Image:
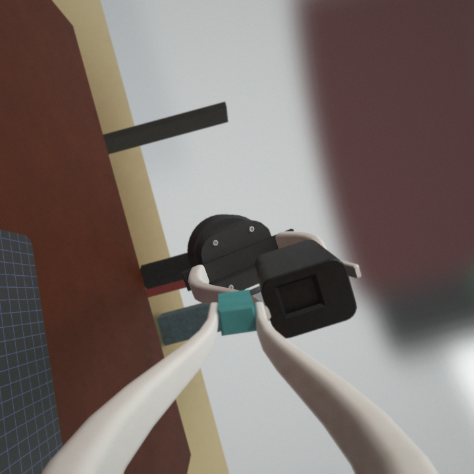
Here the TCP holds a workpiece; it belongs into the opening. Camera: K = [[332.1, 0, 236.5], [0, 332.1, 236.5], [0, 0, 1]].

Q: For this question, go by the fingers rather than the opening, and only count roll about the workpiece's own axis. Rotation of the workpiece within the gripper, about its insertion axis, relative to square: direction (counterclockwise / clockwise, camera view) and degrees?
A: counterclockwise, 7°

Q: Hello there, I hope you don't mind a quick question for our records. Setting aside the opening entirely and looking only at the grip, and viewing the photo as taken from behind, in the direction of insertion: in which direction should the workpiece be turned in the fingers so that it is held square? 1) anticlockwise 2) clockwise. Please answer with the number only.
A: 2

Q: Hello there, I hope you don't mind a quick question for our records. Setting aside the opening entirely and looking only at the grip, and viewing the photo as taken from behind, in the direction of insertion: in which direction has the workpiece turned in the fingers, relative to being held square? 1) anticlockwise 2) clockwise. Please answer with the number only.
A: 1

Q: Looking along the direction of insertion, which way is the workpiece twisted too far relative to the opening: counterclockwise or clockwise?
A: clockwise

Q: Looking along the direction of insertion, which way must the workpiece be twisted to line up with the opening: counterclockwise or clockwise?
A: counterclockwise

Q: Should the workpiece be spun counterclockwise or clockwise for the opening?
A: Counterclockwise

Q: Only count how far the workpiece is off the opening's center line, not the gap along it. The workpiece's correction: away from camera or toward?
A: Away from the camera.

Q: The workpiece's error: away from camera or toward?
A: Toward the camera.

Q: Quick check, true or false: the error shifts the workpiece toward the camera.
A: True

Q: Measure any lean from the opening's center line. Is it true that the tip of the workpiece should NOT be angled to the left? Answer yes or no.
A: yes

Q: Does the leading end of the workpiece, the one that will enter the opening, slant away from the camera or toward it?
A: away

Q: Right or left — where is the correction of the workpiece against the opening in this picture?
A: Right
